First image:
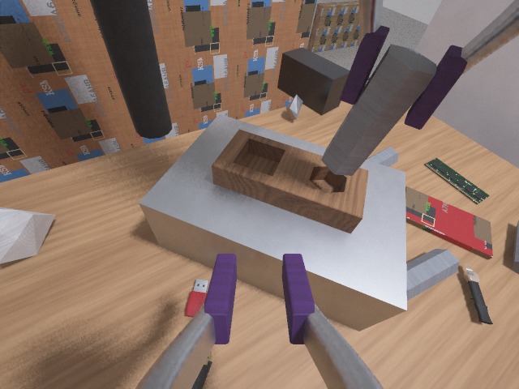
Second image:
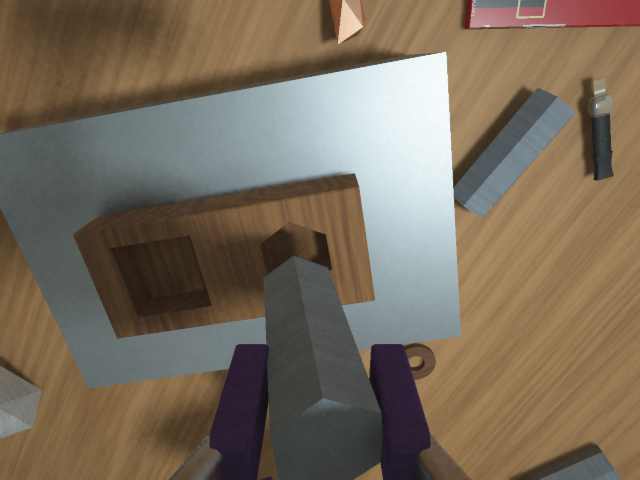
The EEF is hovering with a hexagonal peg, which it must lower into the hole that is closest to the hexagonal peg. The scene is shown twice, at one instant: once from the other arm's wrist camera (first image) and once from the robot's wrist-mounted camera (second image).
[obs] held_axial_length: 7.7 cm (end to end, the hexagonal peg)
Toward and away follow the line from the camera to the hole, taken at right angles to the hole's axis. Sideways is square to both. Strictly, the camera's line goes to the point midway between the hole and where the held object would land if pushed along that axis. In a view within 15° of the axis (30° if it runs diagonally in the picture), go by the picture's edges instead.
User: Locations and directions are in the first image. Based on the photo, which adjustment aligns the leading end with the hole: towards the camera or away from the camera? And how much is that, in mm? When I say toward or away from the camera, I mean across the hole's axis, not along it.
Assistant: away, 3 mm
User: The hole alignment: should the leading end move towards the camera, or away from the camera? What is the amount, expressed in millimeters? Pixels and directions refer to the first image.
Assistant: away, 3 mm
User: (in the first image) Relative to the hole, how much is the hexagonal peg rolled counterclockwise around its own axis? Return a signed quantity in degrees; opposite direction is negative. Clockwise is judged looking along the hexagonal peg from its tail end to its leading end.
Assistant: -4
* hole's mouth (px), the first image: (328, 178)
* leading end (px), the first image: (338, 162)
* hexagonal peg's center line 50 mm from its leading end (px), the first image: (379, 105)
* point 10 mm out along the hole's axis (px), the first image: (332, 170)
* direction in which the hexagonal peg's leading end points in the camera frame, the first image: [-0.22, 0.56, 0.80]
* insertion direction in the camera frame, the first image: [-0.09, 0.62, 0.78]
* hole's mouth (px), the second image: (296, 257)
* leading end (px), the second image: (298, 288)
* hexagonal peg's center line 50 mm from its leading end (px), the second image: (314, 370)
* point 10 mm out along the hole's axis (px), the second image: (295, 267)
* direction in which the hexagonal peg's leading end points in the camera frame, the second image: [-0.14, -0.37, 0.92]
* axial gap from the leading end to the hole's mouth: 23 mm
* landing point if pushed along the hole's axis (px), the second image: (300, 263)
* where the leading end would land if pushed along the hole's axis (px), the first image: (329, 182)
